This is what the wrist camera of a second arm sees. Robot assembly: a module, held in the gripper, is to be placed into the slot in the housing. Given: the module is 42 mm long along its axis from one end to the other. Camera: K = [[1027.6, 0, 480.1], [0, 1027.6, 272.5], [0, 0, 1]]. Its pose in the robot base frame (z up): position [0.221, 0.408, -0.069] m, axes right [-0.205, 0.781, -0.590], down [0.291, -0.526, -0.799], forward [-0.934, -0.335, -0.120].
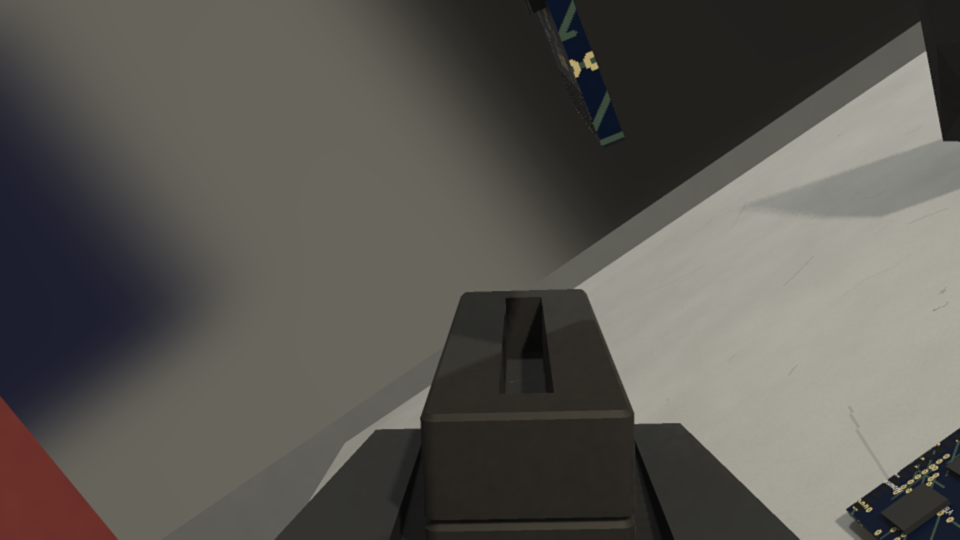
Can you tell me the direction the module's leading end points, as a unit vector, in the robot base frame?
[-0.01, -0.25, -0.97]
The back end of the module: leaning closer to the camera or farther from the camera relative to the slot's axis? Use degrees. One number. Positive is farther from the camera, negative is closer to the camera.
-6
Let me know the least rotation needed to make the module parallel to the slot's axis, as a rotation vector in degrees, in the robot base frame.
[-19, -9, 2]
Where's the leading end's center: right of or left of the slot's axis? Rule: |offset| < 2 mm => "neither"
right
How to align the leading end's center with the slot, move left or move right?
left
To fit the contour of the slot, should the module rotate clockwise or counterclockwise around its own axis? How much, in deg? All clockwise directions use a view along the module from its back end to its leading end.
counterclockwise, 1°
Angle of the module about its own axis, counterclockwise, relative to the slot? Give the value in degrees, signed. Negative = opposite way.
-1
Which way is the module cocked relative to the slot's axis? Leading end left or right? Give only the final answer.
right
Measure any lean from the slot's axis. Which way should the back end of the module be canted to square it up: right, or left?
It should be canted right.
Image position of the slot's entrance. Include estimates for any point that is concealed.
(524, 334)
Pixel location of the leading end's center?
(593, 119)
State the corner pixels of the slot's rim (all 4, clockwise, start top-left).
(505, 297), (541, 296), (554, 392), (498, 394)
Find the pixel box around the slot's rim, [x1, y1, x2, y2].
[498, 296, 554, 394]
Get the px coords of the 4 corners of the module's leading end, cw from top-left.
(573, 105), (587, 99), (625, 140), (603, 149)
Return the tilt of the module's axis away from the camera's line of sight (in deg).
84°
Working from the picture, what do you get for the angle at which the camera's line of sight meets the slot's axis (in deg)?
78°
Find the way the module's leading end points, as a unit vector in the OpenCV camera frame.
[0.38, 0.90, 0.21]
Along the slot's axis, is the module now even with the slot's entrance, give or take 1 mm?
no
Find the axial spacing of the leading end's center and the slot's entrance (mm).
19 mm
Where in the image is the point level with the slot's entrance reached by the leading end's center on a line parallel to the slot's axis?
(597, 334)
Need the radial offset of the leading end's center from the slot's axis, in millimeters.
6 mm
